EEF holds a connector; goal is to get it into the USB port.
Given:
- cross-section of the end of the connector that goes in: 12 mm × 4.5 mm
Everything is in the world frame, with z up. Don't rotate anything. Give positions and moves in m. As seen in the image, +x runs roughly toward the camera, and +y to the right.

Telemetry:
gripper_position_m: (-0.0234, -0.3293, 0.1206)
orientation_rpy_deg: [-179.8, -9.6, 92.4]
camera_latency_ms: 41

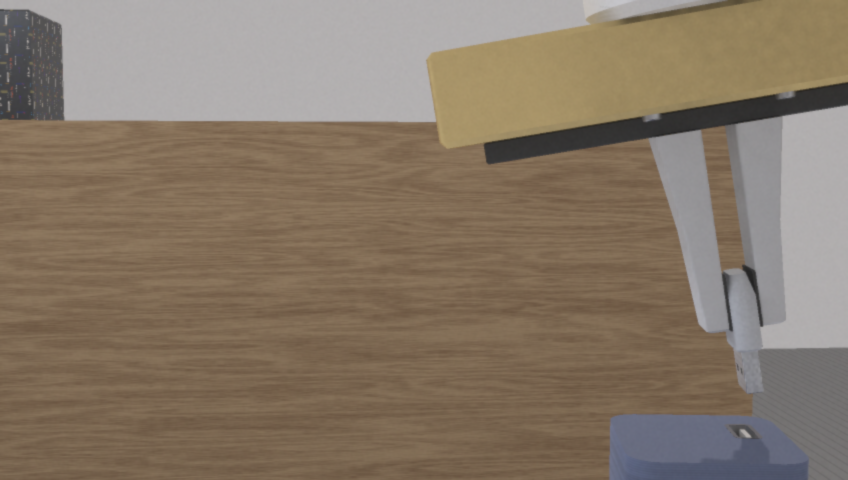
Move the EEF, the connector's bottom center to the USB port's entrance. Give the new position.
(-0.0210, -0.3314, 0.1091)
